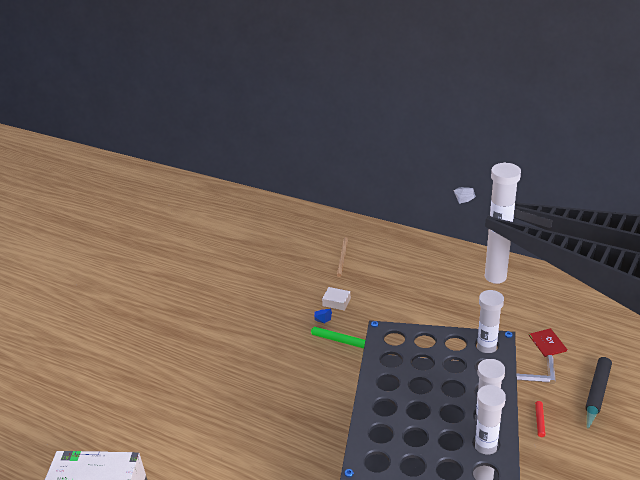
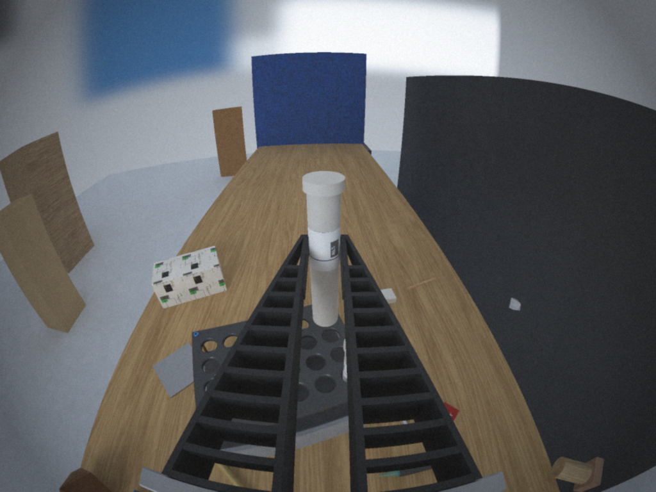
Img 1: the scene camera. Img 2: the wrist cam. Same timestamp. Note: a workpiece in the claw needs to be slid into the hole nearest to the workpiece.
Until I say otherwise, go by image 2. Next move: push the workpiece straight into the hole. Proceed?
Yes. It's lined up and straight, so guide it straight in.
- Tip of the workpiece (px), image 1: (495,277)
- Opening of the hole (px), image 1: (486,366)
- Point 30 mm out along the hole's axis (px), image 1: (489,339)
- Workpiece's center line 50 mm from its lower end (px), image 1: (501,220)
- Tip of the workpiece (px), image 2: (325,318)
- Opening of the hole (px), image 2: (325,383)
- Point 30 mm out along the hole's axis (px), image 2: (325,366)
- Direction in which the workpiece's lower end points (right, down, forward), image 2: [0.00, 0.83, 0.56]
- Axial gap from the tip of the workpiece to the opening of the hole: 90 mm
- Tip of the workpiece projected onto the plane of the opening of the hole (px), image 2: (326,383)
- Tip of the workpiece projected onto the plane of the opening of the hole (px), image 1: (486,366)
